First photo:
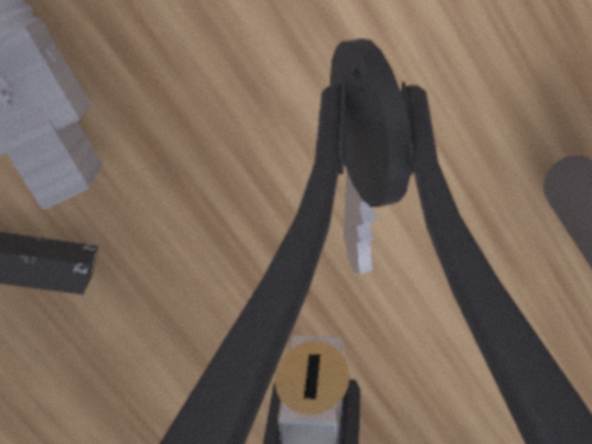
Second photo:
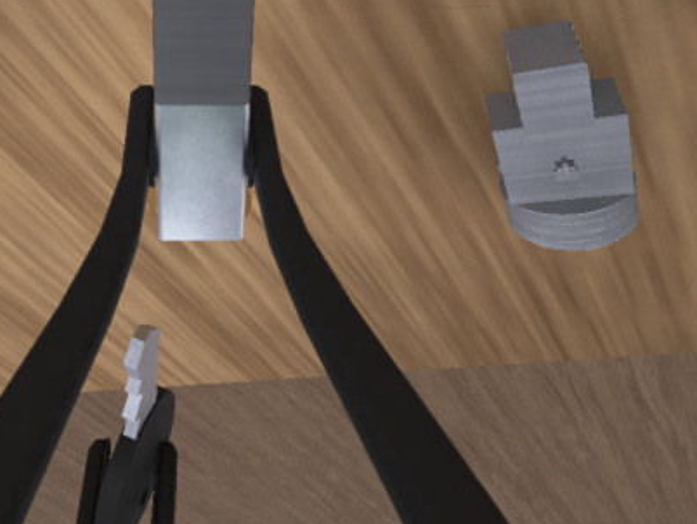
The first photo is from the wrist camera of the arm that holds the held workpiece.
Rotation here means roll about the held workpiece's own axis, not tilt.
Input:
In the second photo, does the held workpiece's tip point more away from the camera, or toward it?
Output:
Toward
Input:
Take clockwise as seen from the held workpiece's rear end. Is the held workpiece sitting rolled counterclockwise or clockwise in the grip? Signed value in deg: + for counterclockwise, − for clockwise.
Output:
21
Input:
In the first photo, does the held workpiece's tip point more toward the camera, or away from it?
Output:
Away
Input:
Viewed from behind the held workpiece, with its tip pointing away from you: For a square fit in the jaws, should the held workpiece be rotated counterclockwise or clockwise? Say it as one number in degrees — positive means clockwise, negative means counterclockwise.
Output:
21
